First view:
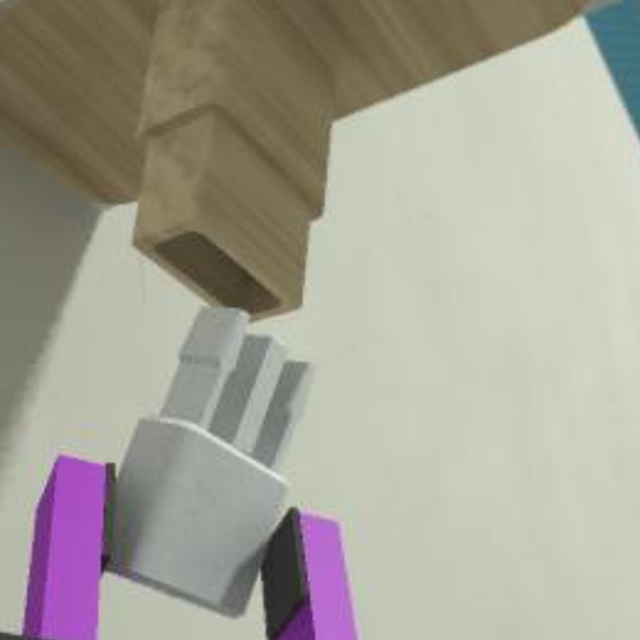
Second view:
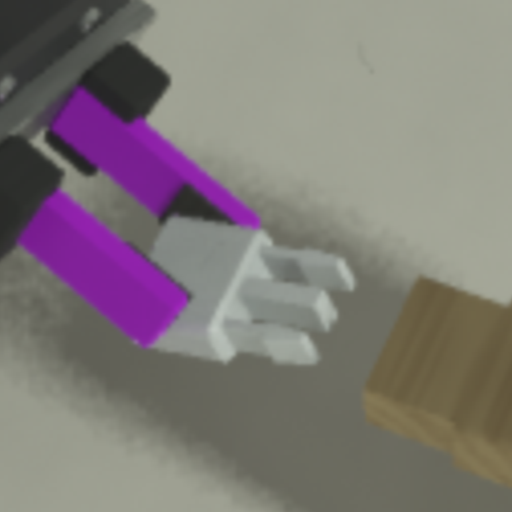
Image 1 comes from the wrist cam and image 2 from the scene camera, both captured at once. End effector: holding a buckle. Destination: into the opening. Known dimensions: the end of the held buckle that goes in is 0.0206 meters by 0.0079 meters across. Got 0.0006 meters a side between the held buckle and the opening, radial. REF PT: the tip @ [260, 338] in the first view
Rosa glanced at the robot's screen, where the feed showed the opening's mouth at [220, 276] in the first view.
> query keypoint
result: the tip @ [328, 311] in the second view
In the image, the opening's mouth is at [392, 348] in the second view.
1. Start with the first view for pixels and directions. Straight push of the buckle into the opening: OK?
No. Tilt the buckle's tail end 13° to the right and 12° nearer to the camera, pivoting on its tip. Shift the buckle 6.9 mm to the left and 4.2 mm further from the camera. Then guide it straight in.

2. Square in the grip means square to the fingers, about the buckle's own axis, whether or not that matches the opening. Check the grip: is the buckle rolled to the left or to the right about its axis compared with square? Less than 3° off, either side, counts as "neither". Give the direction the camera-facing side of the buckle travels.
Right
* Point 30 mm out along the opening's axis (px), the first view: [195, 462]
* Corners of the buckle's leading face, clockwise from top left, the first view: [199, 306], [242, 308], [317, 368], [276, 364]
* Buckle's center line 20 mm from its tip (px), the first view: [212, 469]
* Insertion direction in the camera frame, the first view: [0.09, -0.93, 0.35]
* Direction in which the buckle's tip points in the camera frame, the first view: [0.33, -0.93, 0.16]
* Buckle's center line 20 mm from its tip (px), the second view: [234, 294]
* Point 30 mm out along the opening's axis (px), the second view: [242, 294]
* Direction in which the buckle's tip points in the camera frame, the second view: [0.87, 0.14, -0.48]
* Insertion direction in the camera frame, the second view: [0.92, 0.32, -0.24]
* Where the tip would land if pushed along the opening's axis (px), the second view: [388, 332]
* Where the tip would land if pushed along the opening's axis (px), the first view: [268, 268]

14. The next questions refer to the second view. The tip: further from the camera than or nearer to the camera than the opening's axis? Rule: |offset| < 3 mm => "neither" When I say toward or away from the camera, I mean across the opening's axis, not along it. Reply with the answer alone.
Nearer

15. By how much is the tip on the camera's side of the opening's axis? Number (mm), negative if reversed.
7.7

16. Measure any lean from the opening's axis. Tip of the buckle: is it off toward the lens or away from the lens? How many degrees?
Toward the lens, 16°
